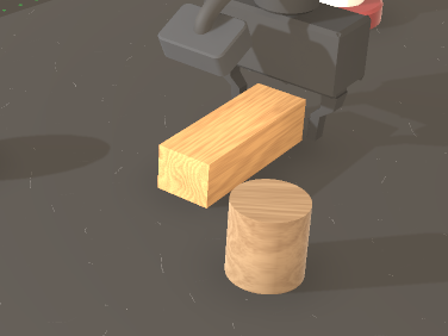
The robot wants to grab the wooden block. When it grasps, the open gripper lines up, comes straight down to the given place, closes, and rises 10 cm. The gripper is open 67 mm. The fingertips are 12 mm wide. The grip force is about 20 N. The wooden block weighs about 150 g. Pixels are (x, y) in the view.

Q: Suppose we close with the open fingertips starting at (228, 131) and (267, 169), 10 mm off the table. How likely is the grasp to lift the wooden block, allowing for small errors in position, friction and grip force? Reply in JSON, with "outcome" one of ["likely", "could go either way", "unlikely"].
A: {"outcome": "could go either way"}
